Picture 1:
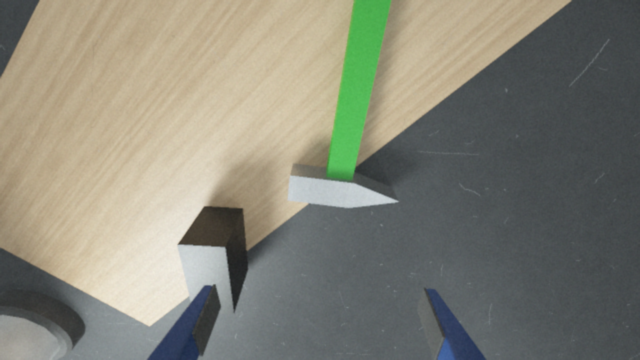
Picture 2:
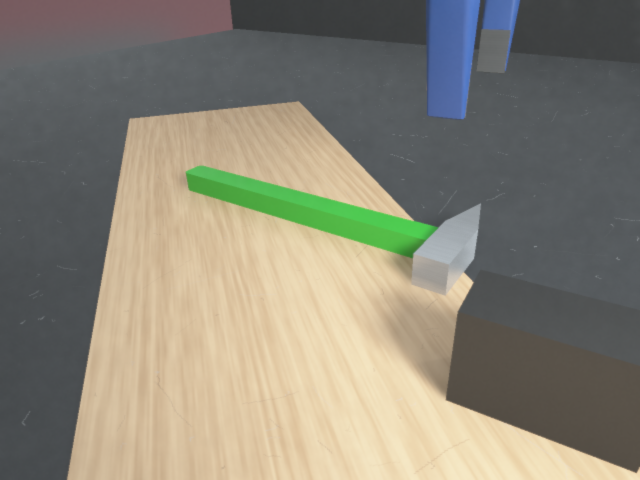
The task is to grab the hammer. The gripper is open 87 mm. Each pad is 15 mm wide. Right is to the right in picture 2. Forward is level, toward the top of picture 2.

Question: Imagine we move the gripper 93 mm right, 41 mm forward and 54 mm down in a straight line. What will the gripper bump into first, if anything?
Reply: Nothing
